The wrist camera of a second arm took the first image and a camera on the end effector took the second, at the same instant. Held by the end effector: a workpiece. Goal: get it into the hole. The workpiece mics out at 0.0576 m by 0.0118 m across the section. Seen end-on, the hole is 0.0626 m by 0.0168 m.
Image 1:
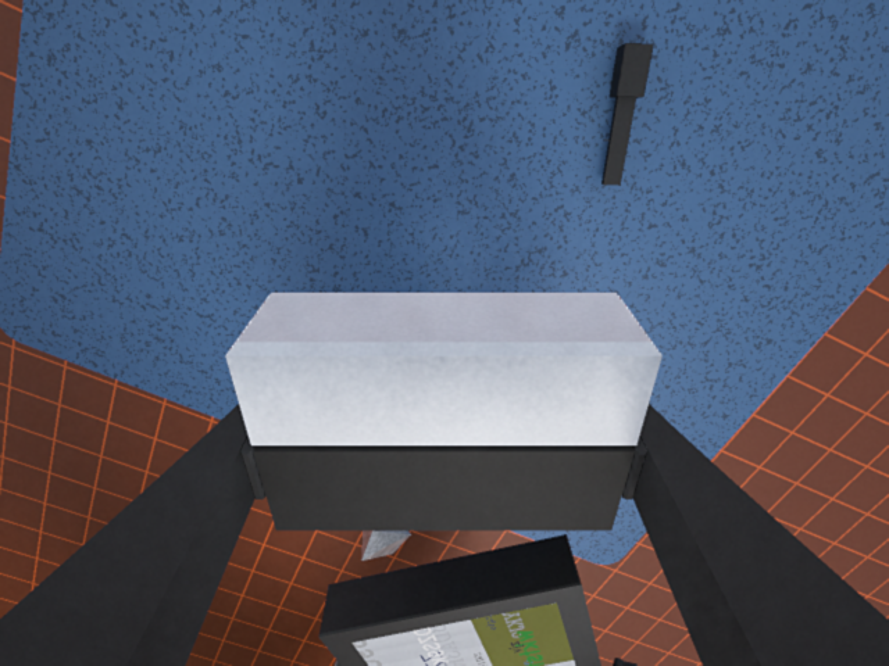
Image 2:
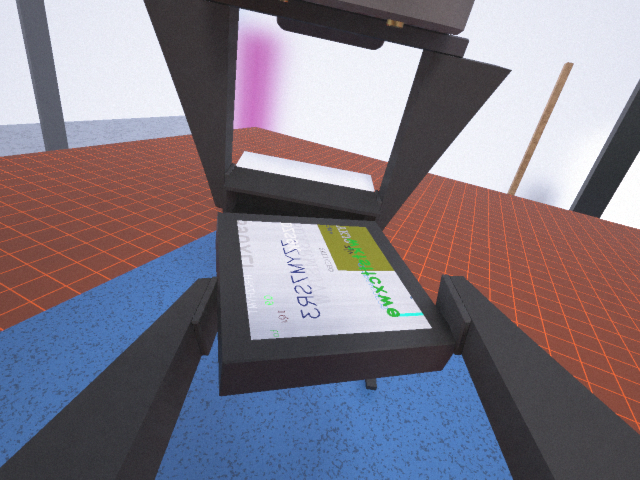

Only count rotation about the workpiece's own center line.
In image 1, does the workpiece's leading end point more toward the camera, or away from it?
Toward
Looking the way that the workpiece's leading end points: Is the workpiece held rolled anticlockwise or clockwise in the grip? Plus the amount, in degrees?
Clockwise, 14.6°
